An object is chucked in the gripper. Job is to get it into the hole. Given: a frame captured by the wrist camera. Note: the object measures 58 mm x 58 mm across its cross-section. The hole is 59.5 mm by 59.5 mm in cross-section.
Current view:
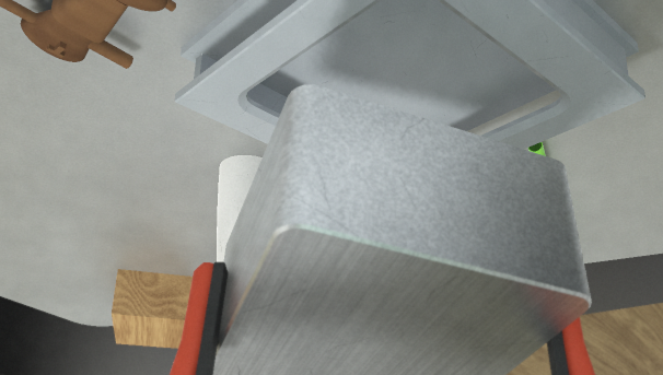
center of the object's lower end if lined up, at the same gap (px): [404, 236]
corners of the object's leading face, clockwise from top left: [295, 76], [574, 163], [443, 304], [222, 253]
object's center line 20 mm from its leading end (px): [383, 289]
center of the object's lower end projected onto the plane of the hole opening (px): [384, 71]
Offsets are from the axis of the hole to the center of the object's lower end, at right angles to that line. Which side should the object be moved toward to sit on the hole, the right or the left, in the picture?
right
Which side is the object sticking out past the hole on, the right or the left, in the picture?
left
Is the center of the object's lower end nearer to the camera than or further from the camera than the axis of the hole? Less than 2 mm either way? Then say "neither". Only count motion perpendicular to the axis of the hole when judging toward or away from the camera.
nearer
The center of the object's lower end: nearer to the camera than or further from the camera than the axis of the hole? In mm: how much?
14 mm nearer
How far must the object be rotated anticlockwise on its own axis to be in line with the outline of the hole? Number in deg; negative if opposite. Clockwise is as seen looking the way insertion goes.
-23
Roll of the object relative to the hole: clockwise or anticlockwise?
anticlockwise
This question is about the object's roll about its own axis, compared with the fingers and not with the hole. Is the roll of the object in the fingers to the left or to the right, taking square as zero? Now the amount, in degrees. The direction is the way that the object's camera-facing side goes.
23° right
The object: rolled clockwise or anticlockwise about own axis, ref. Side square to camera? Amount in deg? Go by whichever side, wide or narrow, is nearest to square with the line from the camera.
23° clockwise
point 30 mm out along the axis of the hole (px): [404, 211]
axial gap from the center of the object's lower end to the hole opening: 37 mm
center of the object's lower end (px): [383, 212]
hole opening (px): [403, 103]
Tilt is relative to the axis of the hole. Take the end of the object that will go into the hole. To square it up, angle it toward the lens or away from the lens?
Toward the lens
